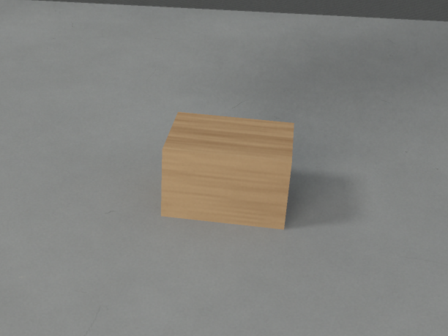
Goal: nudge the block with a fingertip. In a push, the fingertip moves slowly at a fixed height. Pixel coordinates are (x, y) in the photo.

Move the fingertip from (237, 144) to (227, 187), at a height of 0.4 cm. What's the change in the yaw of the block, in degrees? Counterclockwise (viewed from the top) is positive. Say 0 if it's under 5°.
0
